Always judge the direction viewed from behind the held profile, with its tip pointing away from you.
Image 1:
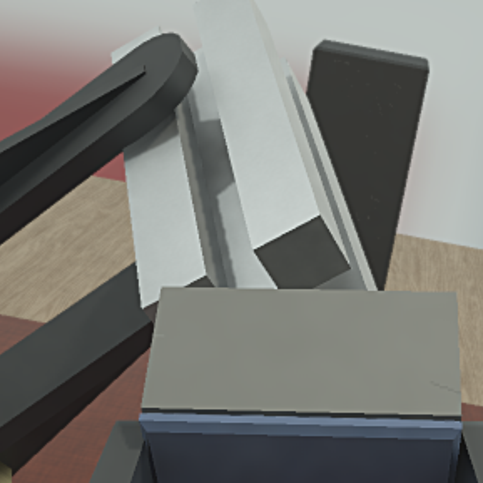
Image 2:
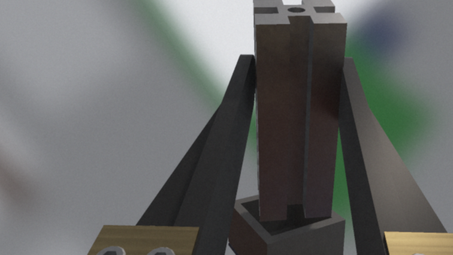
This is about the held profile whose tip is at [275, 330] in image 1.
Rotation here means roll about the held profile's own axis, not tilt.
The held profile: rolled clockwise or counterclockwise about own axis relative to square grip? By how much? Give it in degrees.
counterclockwise, 7.7°

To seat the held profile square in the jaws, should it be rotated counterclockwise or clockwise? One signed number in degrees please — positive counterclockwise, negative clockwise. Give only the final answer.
-7.7
